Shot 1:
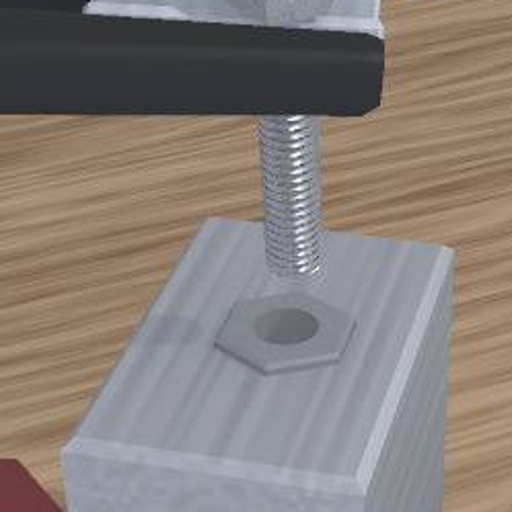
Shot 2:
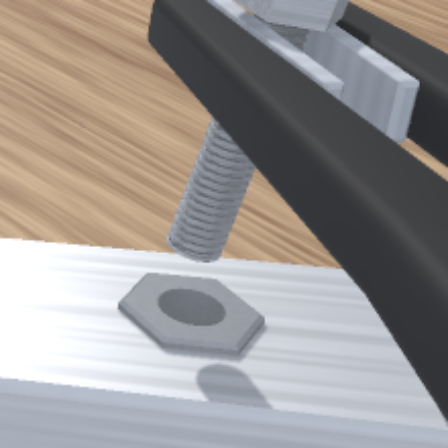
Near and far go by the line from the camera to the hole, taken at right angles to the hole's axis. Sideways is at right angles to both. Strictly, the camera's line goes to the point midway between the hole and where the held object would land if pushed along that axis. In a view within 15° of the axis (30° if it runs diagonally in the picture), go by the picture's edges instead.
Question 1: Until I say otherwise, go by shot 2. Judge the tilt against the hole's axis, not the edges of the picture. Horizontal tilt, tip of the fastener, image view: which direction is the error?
Left
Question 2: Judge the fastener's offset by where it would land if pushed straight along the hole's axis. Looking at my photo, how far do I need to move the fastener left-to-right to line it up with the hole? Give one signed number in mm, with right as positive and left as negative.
+0.8 mm
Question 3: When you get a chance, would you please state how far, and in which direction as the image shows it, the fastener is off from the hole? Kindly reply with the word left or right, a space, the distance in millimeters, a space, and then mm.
left 0.8 mm
